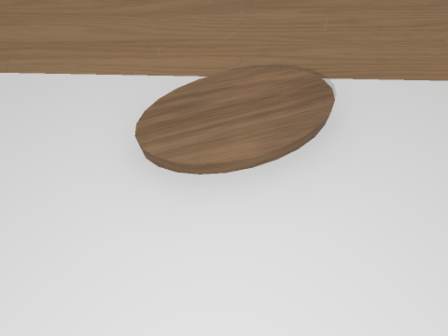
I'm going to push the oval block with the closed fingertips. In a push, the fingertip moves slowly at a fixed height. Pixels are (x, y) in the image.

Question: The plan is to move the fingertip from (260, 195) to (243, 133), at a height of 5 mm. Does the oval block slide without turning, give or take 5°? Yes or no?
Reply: Yes
